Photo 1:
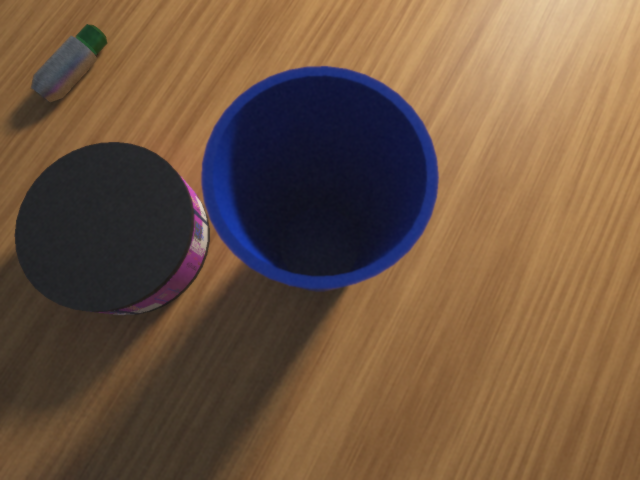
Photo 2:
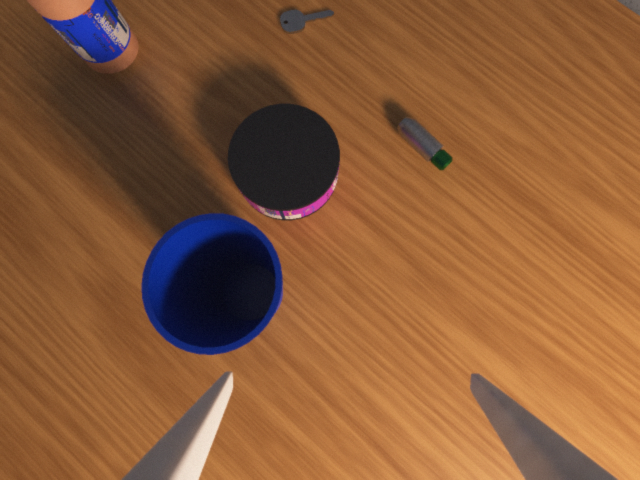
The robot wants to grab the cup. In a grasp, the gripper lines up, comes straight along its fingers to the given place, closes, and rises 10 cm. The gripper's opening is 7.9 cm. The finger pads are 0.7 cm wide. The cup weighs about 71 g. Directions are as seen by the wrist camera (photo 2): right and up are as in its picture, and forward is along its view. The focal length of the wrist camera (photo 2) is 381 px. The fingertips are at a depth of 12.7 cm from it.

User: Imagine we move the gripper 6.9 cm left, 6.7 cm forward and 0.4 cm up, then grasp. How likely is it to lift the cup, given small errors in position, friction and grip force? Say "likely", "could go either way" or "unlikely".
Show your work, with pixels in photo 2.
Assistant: Open fingertips: [126, 323] and [281, 324]
Their height above the table: 10.9 cm
Way in: clear.
The fingers overlap it by 0.4 cm from their tips.
They meet a corner or a slope.
That's too steep for friction to hold.
Answer: unlikely

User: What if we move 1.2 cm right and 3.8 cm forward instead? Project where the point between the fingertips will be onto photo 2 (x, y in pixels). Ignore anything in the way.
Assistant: [371, 347]

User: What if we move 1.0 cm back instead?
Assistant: [354, 393]

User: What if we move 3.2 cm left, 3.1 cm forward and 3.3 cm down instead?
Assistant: [268, 432]

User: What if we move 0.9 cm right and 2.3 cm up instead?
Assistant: [378, 311]

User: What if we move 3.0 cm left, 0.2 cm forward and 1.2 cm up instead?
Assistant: [261, 343]

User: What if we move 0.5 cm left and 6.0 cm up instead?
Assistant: [337, 200]

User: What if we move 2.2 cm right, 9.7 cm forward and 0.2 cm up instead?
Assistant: [375, 316]
